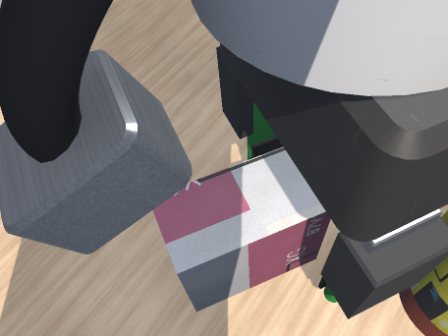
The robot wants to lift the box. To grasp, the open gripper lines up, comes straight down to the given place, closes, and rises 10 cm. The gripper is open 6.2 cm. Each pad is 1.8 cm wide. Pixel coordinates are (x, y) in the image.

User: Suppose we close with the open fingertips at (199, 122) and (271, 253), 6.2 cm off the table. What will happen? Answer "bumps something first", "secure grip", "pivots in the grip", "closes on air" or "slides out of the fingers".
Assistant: closes on air
